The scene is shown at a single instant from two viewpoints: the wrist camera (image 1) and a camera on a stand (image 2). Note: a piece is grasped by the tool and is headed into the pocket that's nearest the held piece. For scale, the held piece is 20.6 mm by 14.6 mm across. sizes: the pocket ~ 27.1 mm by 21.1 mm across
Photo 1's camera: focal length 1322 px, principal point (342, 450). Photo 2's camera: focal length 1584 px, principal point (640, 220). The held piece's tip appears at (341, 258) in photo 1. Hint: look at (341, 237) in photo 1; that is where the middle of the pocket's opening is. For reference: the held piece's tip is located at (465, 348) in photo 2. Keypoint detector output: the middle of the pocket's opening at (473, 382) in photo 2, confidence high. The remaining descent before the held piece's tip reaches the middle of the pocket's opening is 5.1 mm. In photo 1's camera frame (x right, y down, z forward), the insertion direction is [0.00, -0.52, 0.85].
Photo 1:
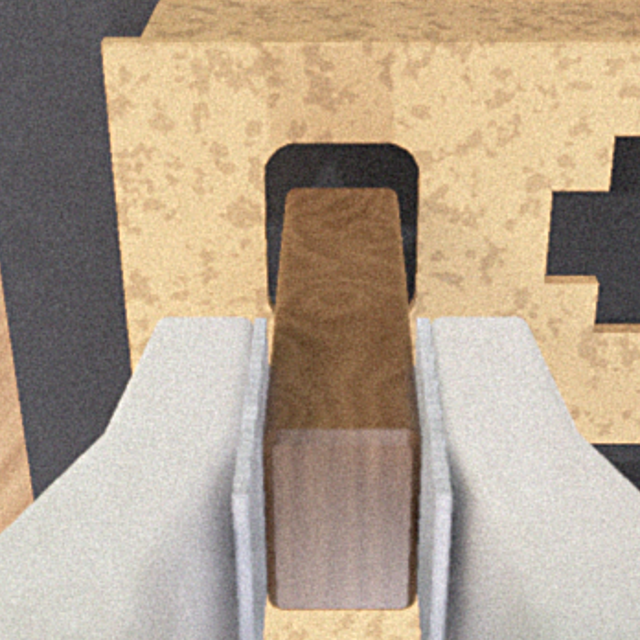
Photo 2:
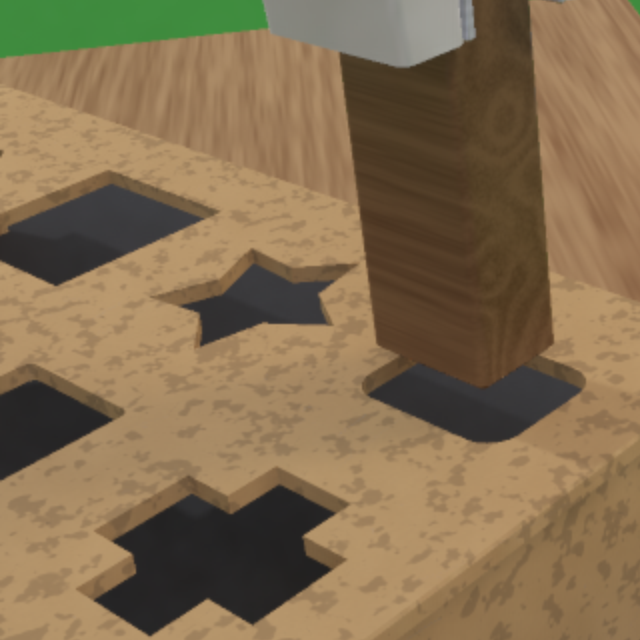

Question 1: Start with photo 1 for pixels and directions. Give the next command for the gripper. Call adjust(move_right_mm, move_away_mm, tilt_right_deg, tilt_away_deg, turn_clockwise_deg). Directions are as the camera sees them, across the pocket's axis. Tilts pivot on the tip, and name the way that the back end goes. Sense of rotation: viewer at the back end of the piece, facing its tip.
adjust(0.0, -0.9, 0, 0, 0)
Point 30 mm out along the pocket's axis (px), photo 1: (341, 335)
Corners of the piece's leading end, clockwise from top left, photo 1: (293, 192), (389, 192), (387, 321), (296, 321)
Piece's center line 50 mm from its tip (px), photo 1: (342, 451)
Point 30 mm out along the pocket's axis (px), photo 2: (453, 180)
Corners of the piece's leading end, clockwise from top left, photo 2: (382, 348), (448, 310), (548, 348), (484, 390)
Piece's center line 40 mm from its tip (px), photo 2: (436, 67)
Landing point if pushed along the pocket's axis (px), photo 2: (468, 380)
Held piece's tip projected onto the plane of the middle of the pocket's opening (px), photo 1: (341, 243)
